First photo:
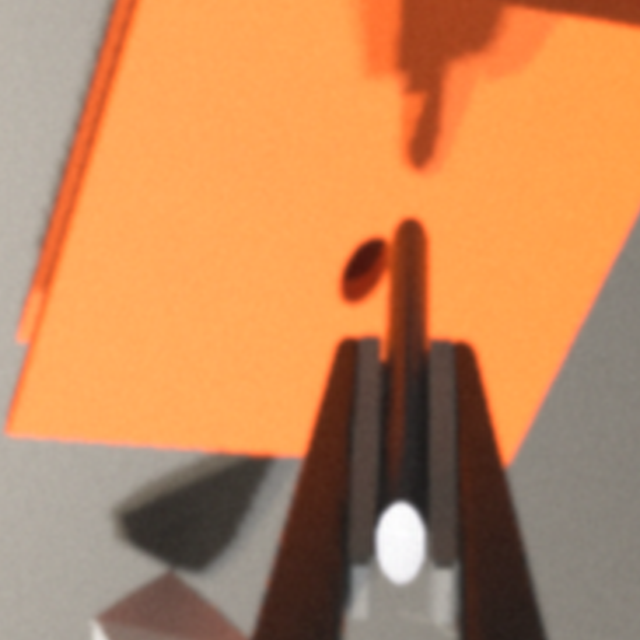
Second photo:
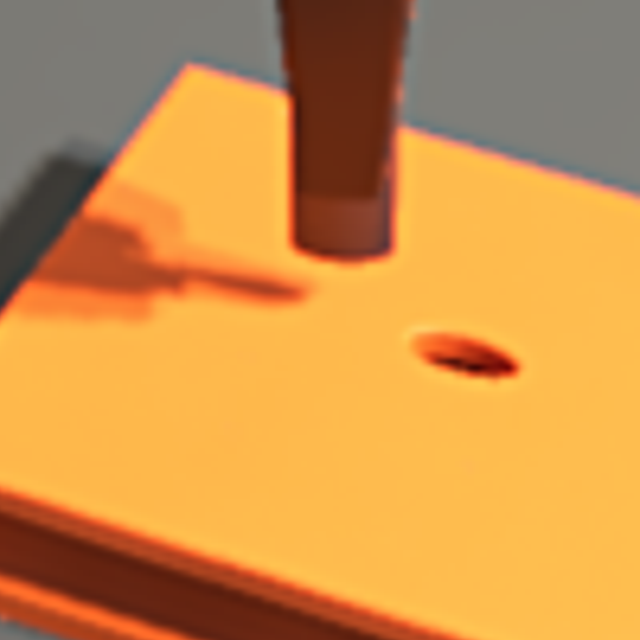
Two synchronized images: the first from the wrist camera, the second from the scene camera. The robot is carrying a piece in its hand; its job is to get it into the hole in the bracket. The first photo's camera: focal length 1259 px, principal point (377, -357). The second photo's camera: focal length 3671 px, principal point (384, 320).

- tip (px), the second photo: (343, 248)
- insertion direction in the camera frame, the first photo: [-0.14, -0.40, 0.91]

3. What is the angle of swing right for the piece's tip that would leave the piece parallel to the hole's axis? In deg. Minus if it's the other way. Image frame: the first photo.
-10

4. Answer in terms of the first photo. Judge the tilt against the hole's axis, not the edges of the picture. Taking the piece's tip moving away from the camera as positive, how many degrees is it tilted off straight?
5°

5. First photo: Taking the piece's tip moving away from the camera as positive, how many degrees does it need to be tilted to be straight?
-5°
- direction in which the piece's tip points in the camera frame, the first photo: [0.05, -0.34, 0.94]

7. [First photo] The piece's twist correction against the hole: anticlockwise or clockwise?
The twist correction is clockwise.

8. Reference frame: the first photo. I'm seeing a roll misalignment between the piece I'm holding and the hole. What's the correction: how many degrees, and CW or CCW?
18° CW
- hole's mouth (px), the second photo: (462, 353)
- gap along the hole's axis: 7.3 mm
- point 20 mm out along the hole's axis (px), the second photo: (487, 166)

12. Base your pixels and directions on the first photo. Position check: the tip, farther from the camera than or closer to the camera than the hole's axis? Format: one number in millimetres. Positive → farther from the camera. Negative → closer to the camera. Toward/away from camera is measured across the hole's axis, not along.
-10.4
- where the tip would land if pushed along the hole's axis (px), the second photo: (336, 314)
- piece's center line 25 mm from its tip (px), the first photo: (402, 495)
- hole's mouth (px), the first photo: (365, 271)
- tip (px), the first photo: (410, 249)

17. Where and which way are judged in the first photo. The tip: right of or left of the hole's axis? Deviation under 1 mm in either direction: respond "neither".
right
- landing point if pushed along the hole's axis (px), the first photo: (398, 192)
